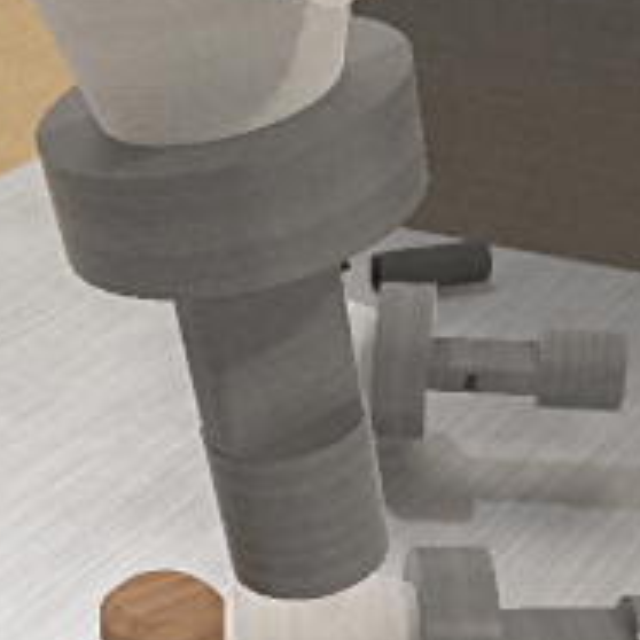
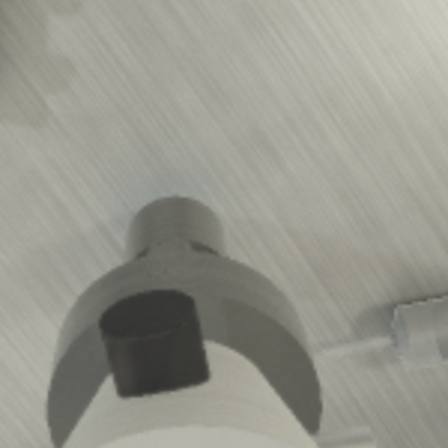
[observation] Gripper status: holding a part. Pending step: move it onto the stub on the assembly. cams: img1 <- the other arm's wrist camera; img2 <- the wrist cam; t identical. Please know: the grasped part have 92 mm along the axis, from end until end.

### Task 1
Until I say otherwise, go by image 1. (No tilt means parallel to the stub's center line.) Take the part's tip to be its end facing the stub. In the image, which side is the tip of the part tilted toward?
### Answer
Right
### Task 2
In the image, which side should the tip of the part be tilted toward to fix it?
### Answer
Left
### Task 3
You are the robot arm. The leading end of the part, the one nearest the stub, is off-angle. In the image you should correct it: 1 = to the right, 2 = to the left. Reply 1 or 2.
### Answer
2
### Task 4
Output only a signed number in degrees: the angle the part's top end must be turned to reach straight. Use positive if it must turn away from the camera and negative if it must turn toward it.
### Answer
5
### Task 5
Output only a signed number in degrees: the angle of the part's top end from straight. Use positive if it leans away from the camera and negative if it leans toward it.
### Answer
-5
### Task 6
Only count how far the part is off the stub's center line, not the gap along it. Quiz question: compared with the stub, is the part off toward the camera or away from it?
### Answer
Away from it
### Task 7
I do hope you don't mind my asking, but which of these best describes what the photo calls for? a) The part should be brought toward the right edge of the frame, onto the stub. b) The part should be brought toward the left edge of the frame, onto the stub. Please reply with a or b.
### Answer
b
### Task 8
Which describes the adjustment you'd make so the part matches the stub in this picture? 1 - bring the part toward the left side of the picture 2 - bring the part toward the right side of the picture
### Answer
1
